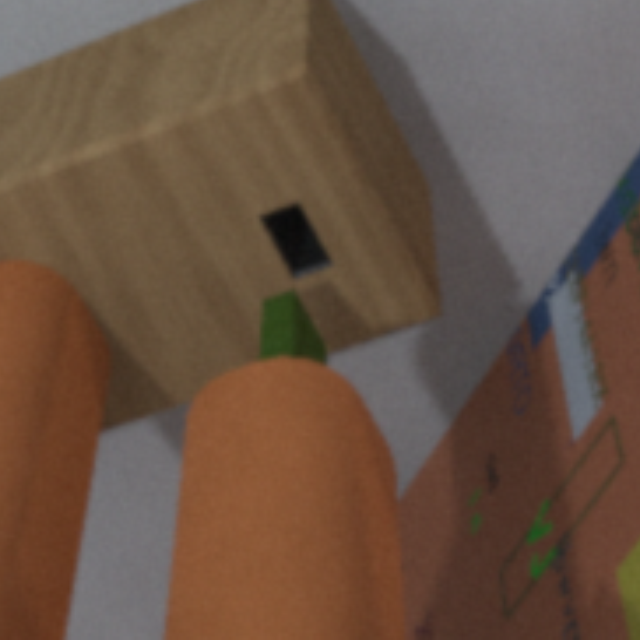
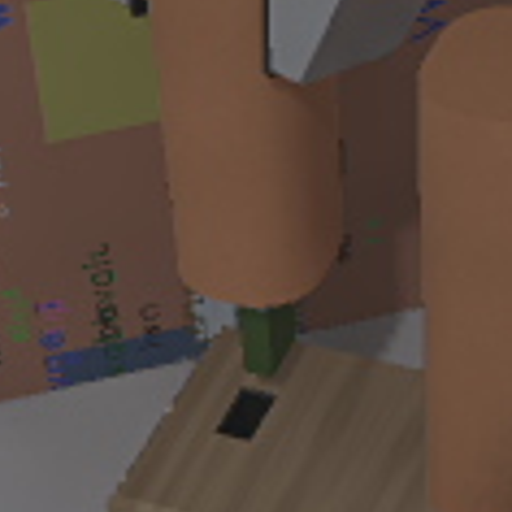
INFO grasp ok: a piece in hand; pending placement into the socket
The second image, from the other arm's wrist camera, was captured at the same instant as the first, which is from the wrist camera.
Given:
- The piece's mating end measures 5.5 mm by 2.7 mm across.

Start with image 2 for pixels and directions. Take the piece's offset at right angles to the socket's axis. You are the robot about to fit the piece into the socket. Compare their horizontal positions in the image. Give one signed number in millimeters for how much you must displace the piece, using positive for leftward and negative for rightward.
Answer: +3 mm
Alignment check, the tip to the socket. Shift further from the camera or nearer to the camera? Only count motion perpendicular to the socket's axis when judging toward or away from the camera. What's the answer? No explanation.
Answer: nearer
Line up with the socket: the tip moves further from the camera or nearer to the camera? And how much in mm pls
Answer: nearer, 2 mm
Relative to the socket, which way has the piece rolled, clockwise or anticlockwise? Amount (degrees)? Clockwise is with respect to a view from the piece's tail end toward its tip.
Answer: 0 degrees
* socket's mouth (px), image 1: (296, 241)
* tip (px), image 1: (294, 321)
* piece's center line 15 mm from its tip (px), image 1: (290, 485)
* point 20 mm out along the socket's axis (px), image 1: (291, 448)
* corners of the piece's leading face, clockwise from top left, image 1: (262, 298), (294, 287), (326, 343), (294, 354)
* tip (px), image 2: (270, 355)
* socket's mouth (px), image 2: (246, 413)
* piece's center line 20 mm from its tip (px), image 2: (255, 173)
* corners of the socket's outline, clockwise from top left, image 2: (244, 389), (273, 396), (248, 438), (218, 431)
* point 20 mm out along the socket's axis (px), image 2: (229, 237)
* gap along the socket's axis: 5 mm
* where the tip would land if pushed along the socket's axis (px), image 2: (273, 396)
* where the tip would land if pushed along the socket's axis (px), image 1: (295, 276)
